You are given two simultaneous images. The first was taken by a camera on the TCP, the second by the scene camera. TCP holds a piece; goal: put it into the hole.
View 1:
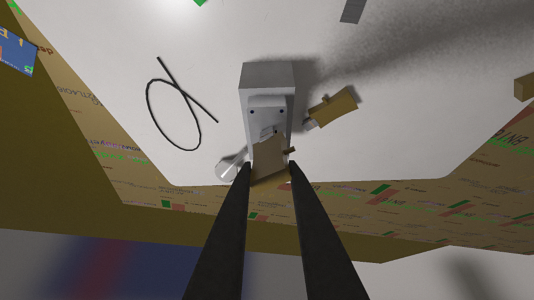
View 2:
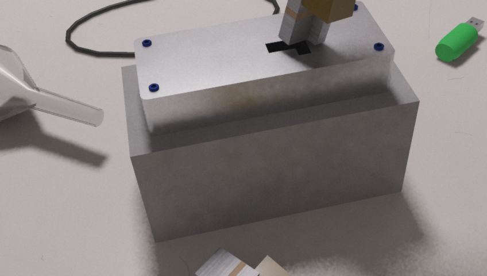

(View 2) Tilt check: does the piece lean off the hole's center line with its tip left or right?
Left

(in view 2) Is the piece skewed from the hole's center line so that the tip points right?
No

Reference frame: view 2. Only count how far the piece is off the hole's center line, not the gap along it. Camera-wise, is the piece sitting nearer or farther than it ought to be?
farther

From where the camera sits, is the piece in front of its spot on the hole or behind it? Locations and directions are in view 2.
behind

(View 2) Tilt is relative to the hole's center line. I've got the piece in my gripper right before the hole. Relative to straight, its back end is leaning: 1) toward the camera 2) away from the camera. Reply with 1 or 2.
2

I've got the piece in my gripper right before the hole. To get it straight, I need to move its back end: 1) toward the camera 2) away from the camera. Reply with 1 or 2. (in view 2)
1

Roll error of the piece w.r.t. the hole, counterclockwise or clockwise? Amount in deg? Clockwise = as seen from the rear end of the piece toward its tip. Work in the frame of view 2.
Counterclockwise, 27.1°

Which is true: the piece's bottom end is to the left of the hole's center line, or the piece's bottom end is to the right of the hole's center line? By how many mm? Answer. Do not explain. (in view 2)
Right, 4.3 mm
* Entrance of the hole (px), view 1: (269, 135)
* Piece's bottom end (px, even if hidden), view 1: (269, 134)
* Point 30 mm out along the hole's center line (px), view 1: (270, 156)
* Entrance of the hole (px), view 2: (286, 44)
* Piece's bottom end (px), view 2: (297, 37)
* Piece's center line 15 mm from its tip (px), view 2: (306, 4)
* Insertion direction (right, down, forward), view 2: [0.06, 0.71, 0.71]
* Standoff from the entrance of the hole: 2.7 mm
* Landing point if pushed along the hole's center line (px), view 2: (297, 42)
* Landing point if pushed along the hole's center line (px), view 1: (269, 132)
